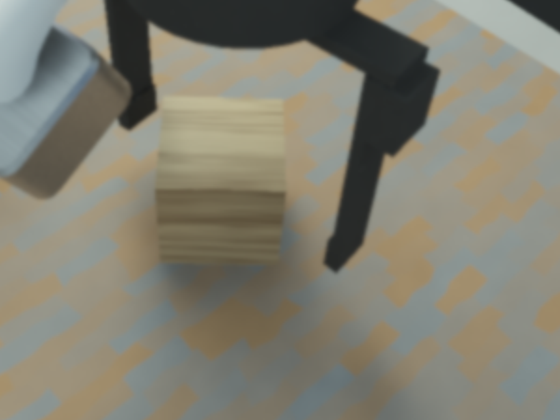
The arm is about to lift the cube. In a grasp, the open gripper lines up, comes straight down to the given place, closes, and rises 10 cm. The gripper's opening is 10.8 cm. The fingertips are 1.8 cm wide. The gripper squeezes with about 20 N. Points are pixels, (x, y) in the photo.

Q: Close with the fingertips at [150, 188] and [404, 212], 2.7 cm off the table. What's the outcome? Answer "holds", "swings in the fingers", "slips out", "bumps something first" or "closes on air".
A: holds
